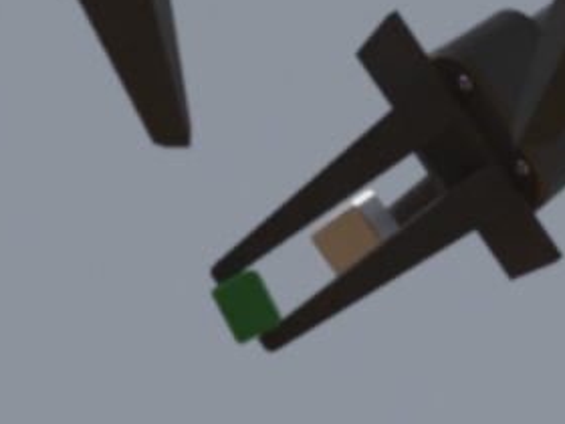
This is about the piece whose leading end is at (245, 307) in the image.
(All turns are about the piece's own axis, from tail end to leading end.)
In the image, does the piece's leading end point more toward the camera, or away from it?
toward
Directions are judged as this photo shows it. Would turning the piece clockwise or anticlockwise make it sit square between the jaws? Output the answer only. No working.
anticlockwise
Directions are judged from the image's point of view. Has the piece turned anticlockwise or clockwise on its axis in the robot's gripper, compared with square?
clockwise
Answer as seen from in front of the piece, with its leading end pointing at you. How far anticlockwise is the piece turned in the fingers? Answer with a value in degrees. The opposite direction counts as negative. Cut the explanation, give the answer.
-8.4
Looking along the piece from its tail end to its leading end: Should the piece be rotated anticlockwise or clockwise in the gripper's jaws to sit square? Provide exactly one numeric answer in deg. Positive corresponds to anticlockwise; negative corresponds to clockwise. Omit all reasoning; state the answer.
-8.4
